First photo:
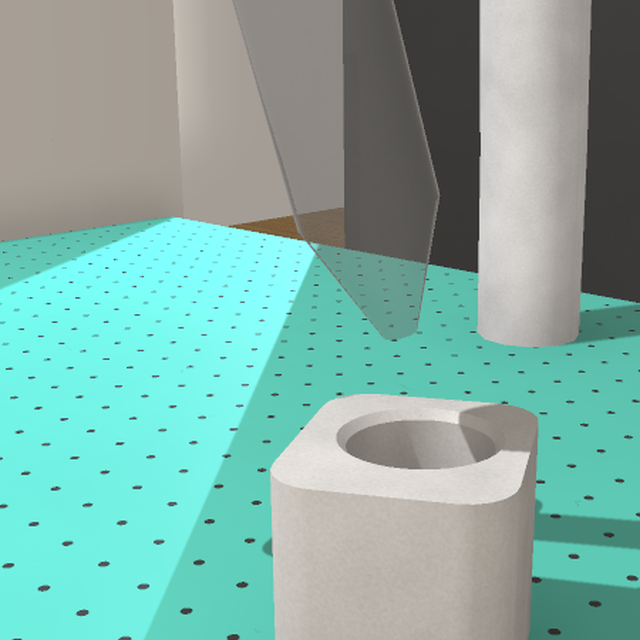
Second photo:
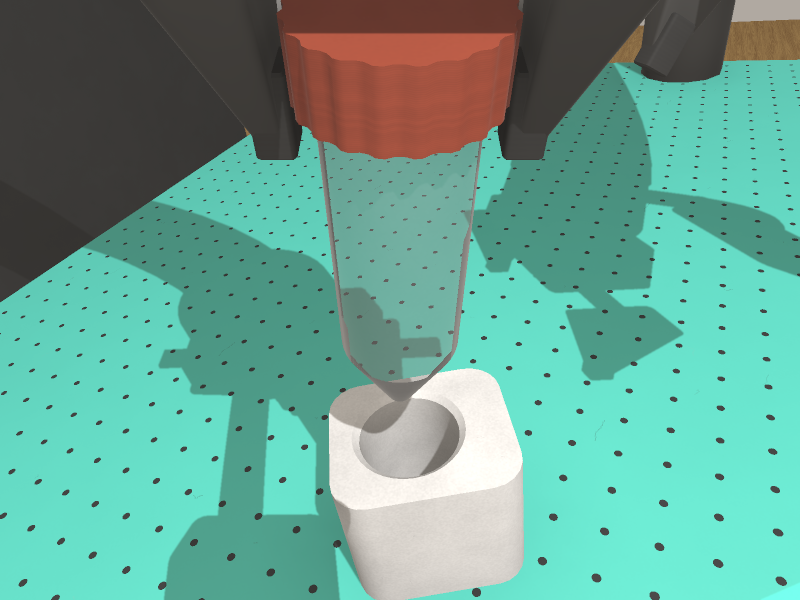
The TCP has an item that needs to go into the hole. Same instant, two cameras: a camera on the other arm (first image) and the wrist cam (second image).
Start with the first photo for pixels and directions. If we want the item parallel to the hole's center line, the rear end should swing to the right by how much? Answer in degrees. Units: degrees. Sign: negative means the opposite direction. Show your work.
Leading end at (400, 333)
50 mm back along its center line: (335, 87)
If it were straight, that would be at (401, 77)
The difference has a component of 65.3 px to the left
At about 5.32 px/mm, that's 65.3 / 5.32 = 12.3 mm
Its rear end leans asin(12.3 / 50) = 14° that way, so its leading end points to the right
So: 14
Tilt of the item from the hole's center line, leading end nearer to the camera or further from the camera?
Further
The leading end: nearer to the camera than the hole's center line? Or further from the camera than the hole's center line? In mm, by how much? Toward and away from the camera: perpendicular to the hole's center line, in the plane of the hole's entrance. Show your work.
The first photo: leading end at (400, 333), hole at (420, 436)
The second photo: leading end at (399, 390), hole at (408, 430)
Let g be the gap along the axis, d the offset away from the first photo's camera, and s the offset to the right in the first photo
s ≈ -4.4 mm
In the first photo it looks 20.7 mm out along the axis: 0.93 g + 0.36 d = 20.7
In the second photo it looks -0.2 mm across the axis (right is positive): -0.98 d - 0.18 s = -0.2
Solving: g = 21.9 mm, d = 1.0 mm
So: Further, 1.0 mm
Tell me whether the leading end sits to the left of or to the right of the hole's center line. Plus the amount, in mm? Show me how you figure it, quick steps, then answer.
Leading end at (400, 333), hole at (420, 436)
Gap along the axis ≈ 21.8 mm
Pushed straight in, it lands at (399, 434)
Its miss has a component of 21.2 px to the left
Scale that way ≈ 4.85 px/mm
Offset = 21.2 / 4.85 = 4.4 mm
So: Left, 4.4 mm
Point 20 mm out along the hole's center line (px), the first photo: (421, 343)
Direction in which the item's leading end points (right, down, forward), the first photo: [0.25, 0.92, 0.31]
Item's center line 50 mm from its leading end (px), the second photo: (399, 262)
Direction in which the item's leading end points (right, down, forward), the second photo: [0.00, 0.66, 0.75]
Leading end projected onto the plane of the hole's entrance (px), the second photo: (409, 442)
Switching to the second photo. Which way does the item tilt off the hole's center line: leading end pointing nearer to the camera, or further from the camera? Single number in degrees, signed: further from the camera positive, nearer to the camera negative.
13
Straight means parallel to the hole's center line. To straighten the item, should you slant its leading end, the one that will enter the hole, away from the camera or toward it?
toward
